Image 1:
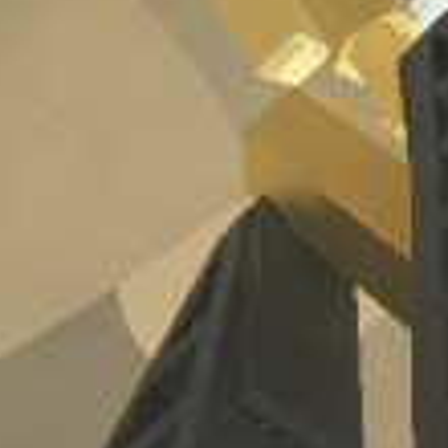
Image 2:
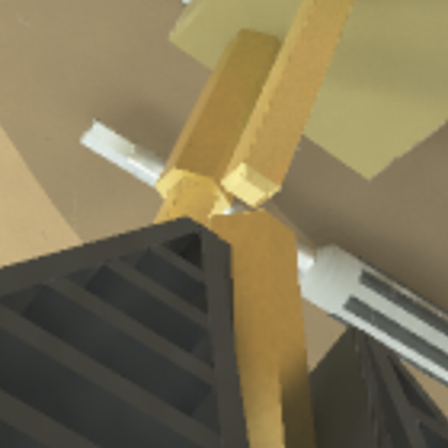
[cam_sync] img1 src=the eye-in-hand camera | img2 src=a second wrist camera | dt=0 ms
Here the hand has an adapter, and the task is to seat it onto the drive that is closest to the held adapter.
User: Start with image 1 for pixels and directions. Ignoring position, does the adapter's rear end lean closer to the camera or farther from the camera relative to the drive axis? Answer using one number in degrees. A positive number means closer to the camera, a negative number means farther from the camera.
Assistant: 15
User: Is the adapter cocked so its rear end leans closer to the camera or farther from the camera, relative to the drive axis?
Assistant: Closer
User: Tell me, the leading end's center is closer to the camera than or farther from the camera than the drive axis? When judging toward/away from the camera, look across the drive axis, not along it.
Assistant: Closer
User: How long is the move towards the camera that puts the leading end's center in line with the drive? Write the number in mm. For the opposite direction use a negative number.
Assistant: -6.9
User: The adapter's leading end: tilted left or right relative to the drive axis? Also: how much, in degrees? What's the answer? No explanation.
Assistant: 16 degrees left
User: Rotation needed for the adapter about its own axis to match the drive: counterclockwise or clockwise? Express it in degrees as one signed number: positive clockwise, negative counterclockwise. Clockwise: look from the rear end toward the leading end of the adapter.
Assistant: 7
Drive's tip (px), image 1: [298, 69]
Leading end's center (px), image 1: [292, 143]
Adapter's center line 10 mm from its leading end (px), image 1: [350, 186]
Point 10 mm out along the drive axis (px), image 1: [337, 136]
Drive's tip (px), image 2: [247, 192]
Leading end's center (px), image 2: [242, 236]
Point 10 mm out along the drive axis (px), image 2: [223, 249]
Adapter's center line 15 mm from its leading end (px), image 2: [249, 348]
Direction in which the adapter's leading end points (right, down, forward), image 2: [-0.12, -0.74, 0.66]
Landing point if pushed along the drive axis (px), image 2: [273, 162]
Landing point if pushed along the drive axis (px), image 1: [242, 54]
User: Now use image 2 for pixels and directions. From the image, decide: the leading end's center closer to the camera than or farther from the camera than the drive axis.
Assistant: Closer
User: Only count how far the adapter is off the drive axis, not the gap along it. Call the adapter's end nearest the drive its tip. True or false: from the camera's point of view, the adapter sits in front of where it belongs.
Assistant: True
